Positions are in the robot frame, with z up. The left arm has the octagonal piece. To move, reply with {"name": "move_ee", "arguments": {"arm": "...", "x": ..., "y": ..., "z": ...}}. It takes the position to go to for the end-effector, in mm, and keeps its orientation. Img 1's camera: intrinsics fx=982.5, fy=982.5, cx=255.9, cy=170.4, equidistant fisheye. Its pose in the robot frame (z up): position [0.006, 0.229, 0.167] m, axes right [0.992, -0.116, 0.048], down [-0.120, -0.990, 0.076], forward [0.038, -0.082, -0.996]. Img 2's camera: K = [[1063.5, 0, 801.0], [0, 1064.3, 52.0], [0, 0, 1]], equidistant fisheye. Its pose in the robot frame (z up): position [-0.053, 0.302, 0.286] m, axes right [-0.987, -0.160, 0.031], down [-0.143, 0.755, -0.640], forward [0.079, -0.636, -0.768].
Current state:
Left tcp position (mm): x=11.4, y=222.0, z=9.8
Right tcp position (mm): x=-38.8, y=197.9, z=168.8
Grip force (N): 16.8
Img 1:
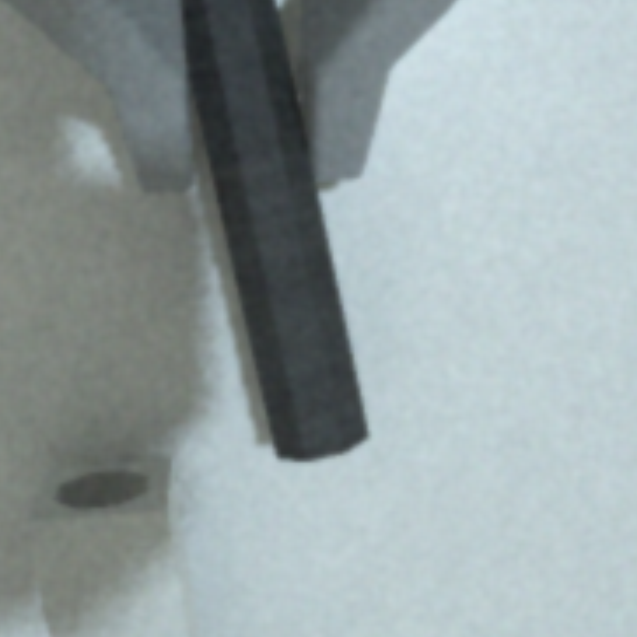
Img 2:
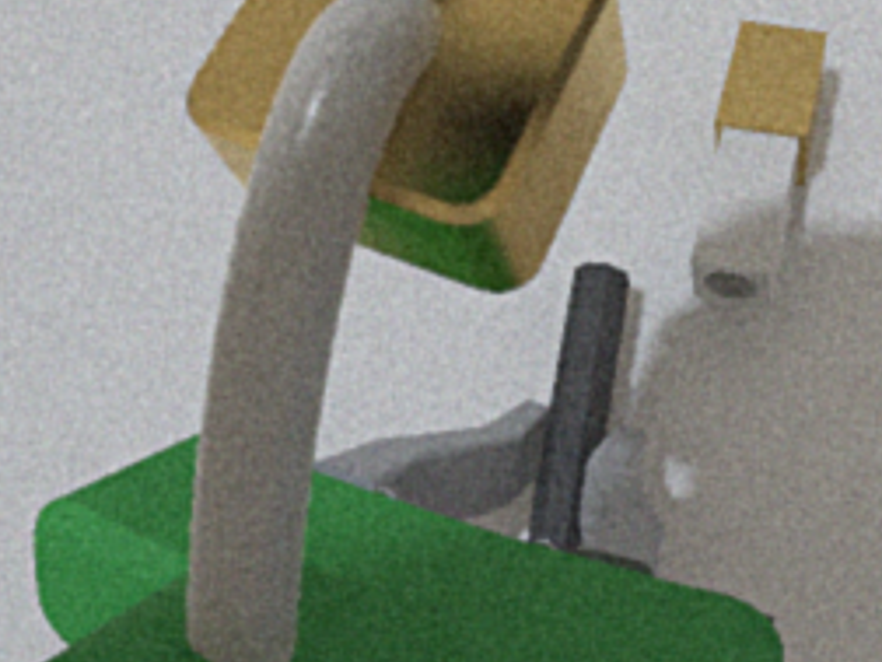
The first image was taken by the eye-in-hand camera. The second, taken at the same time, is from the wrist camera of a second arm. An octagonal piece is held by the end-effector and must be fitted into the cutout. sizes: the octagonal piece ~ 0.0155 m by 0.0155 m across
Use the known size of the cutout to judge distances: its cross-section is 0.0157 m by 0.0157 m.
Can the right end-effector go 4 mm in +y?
{"name": "move_ee", "arguments": {"arm": "right", "x": -38.8, "y": 201.9, "z": 168.8}}
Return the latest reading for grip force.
16.8 N
